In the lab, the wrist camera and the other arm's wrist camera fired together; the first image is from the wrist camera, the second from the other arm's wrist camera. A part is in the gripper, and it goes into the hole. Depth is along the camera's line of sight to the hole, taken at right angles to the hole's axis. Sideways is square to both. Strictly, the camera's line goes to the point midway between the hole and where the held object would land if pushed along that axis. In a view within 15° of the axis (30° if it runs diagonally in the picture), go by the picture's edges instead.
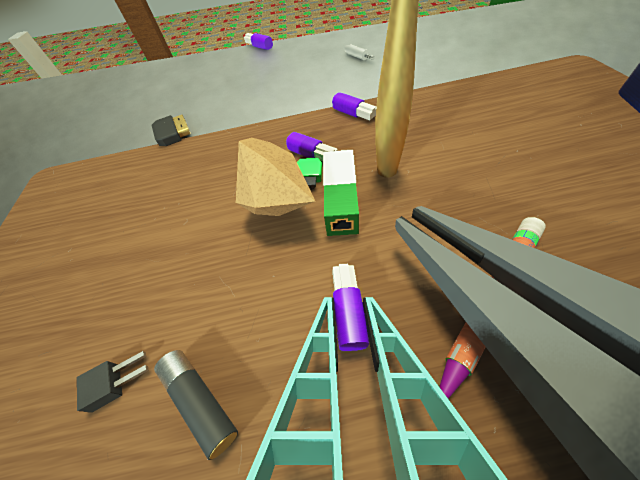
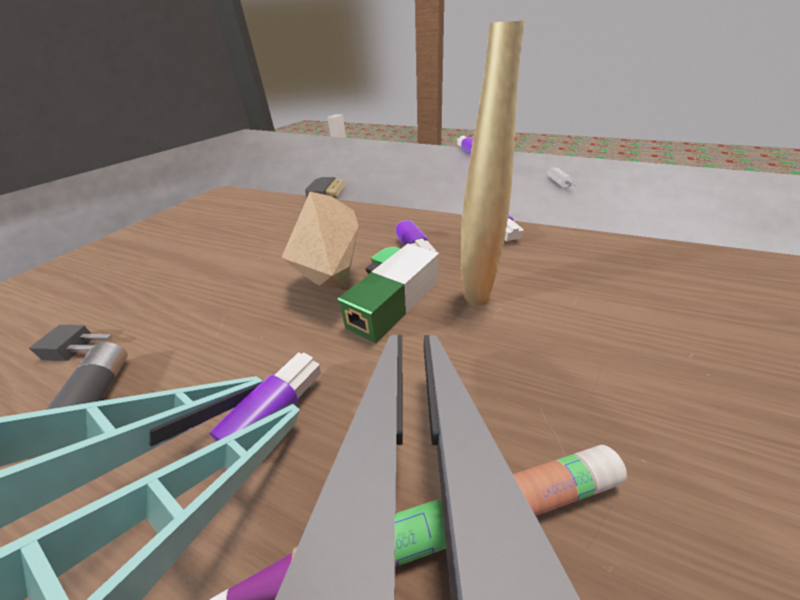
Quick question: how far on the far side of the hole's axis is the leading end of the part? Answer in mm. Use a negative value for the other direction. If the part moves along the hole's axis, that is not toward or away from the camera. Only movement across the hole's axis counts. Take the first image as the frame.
1

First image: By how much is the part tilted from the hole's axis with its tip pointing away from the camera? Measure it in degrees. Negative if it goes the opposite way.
1

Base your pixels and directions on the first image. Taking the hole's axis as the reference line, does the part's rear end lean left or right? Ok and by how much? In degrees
right, 5°

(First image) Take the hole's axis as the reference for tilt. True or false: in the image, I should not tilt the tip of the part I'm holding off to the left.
True
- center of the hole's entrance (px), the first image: (342, 225)
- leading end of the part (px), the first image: (342, 268)
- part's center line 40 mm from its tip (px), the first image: (353, 339)
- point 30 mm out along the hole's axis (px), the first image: (344, 267)
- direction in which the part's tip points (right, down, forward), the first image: [-0.08, -0.80, 0.60]
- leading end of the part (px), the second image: (310, 363)
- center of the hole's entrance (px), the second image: (356, 321)
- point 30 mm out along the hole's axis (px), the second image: (311, 361)
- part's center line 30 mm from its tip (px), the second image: (255, 417)
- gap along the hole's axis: 30 mm
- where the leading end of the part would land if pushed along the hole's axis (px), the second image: (355, 322)
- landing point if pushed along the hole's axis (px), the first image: (340, 226)
